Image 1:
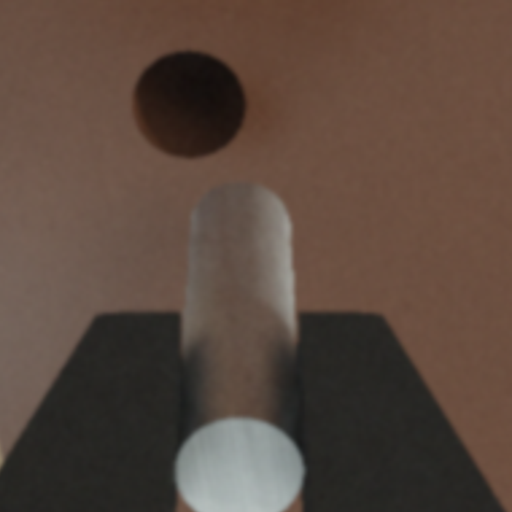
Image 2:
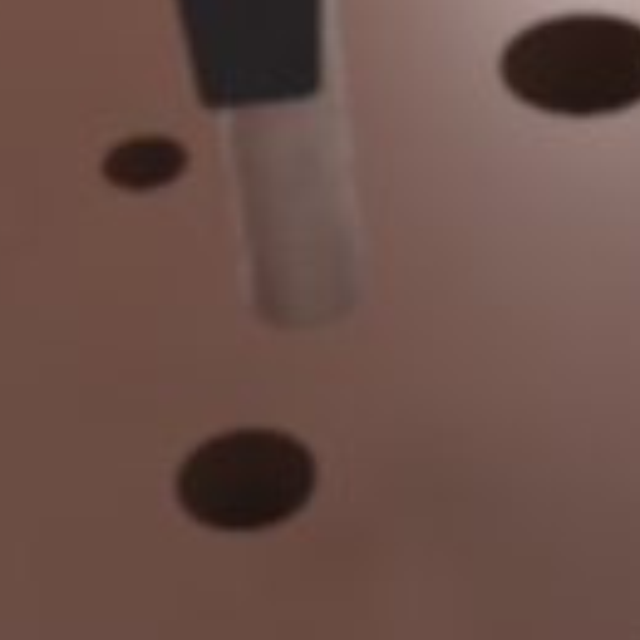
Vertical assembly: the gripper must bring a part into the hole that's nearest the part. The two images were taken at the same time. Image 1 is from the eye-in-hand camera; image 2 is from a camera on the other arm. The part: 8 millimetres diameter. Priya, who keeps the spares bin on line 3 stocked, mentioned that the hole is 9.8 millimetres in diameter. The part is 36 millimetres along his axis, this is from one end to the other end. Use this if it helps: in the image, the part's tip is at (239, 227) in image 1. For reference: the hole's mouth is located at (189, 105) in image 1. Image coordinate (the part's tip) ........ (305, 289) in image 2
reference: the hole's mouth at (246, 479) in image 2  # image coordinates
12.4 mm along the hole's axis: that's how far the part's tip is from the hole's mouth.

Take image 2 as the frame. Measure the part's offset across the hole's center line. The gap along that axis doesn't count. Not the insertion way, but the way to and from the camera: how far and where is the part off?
4.3 mm too far from the camera
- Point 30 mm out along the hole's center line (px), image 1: (177, 264)
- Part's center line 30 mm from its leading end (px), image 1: (239, 424)
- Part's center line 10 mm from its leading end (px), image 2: (291, 173)
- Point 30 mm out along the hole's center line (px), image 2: (196, 134)
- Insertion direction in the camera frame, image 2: [0.07, 0.80, 0.59]
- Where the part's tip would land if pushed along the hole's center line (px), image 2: (321, 423)
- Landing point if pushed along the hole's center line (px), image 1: (239, 165)
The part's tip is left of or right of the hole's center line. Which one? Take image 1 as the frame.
Right
